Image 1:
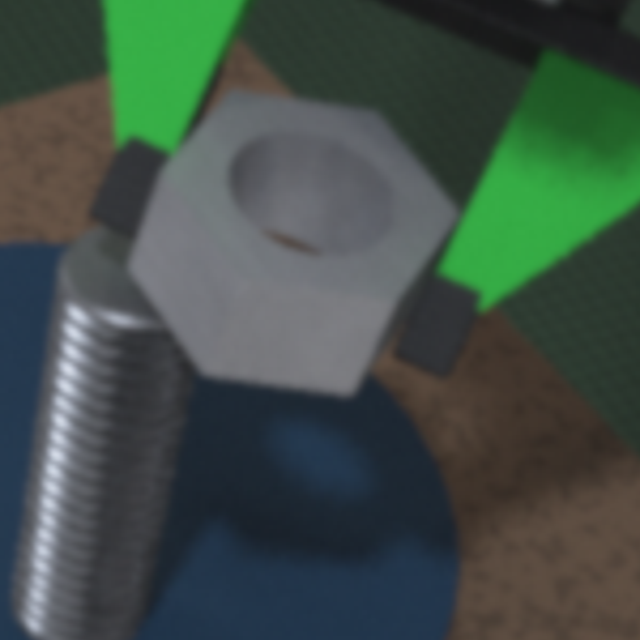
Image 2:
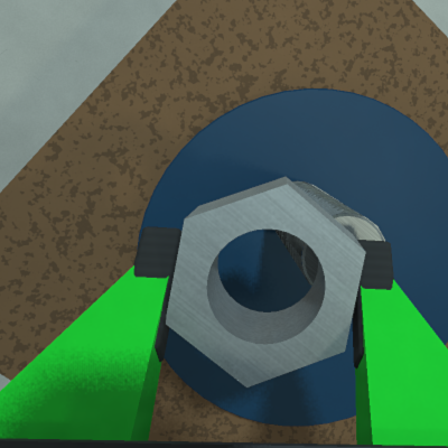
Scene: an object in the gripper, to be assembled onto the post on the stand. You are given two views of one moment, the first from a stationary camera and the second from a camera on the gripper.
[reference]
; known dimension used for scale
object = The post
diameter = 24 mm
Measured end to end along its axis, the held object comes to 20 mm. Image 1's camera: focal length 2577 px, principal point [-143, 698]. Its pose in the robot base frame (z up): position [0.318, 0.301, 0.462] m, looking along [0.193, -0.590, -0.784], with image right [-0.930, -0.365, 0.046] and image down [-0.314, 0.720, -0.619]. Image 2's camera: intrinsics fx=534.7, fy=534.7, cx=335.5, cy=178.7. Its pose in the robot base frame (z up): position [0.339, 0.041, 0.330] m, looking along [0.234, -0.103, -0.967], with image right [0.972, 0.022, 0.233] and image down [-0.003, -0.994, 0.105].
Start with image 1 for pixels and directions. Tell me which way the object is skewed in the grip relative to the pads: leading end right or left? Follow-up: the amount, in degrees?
0°

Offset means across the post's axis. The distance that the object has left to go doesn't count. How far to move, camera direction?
3 mm away from the camera.

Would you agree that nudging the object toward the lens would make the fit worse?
Yes

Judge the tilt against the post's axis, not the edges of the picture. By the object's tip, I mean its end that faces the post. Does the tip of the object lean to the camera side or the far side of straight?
It leans to the far side, by 2°.

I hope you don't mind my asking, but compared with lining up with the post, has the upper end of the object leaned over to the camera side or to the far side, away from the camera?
Camera side

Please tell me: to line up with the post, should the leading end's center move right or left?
left

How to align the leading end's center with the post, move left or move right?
left

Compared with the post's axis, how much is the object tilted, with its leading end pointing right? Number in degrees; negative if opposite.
-7

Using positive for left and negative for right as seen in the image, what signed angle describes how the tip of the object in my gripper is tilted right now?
7°
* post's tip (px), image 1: [136, 270]
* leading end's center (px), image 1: [271, 290]
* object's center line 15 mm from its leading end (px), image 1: [300, 219]
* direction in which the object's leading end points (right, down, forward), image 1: [-0.16, 0.56, 0.81]
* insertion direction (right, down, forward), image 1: [-0.05, 0.62, 0.78]
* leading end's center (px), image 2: [268, 263]
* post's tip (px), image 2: [345, 256]
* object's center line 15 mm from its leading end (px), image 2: [267, 280]
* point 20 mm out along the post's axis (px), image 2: [367, 278]
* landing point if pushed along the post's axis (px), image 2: [266, 260]
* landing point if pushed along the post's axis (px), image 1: [266, 308]
